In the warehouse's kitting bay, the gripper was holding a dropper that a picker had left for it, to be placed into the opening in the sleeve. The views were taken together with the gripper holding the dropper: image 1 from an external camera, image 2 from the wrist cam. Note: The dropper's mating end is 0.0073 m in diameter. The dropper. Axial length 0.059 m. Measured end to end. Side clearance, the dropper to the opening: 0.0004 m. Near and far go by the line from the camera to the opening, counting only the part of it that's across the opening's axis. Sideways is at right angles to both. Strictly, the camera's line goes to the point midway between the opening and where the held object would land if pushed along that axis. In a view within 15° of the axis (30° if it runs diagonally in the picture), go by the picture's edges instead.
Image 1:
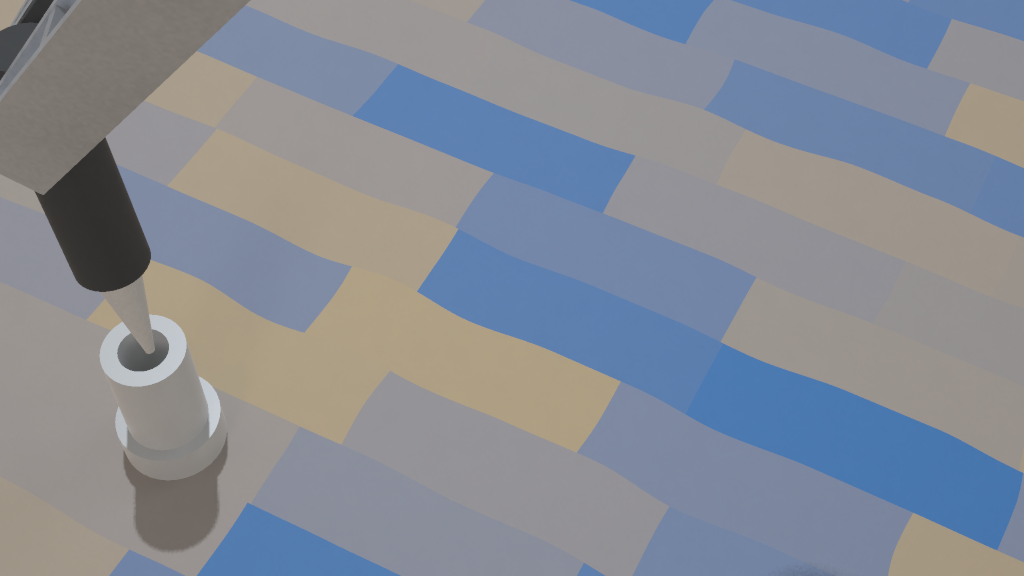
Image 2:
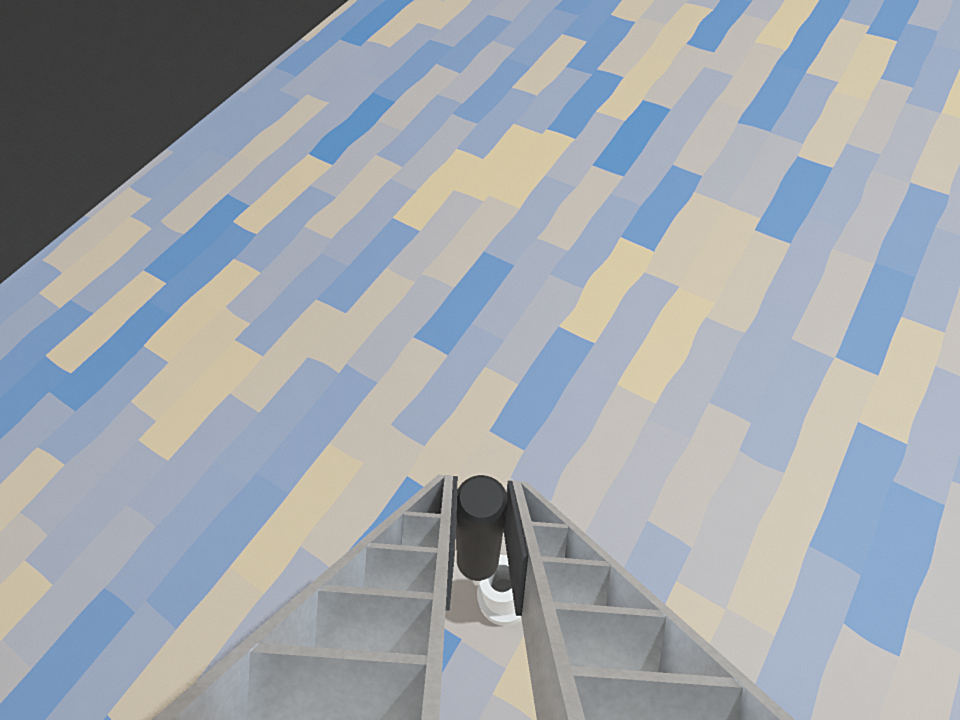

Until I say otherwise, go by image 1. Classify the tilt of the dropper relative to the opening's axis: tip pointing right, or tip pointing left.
Right

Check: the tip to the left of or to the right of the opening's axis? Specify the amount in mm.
Right, 1.0 mm

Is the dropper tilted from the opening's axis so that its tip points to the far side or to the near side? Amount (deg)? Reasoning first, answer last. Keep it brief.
If it were straight, the dropper would be seen about 36° from end-on
It's seen about 42° from end-on
Its tail end leans 42 - 36 = 6° to the far side, so its tip points to the near side
Answer: Near side, 6°

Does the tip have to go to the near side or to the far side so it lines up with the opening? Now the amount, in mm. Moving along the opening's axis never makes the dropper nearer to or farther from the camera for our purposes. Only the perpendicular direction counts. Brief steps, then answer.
Image 1: tip at (150, 349), opening at (143, 350)
Image 2: tip at (476, 582), opening at (501, 578)
Let g be the gap along the axis, d the offset away from image 1's camera, and s the offset to the right in image 1
s ≈ 1.0 mm
In image 1 it looks -0.4 mm out along the axis: 0.59 g + 0.81 d = -0.4
In image 2 it looks -7.3 mm across the axis (right is positive): 0.98 d + 0.2 s = -7.3
Solving: g = 9.8 mm, d = -7.7 mm
Answer: Far side, 7.7 mm
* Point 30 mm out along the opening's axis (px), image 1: (98, 232)
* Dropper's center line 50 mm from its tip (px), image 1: (42, 101)
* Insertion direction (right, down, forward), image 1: [0.01, 0.59, 0.81]
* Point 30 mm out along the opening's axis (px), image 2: (497, 550)
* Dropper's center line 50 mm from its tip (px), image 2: (480, 513)
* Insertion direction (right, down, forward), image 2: [0.07, 0.52, 0.85]
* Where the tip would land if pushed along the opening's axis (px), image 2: (478, 590)
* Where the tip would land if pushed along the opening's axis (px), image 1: (163, 385)

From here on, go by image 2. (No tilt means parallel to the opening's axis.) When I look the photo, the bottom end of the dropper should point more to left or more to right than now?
right

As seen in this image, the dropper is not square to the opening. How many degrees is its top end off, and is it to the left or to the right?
5 degrees, to the right
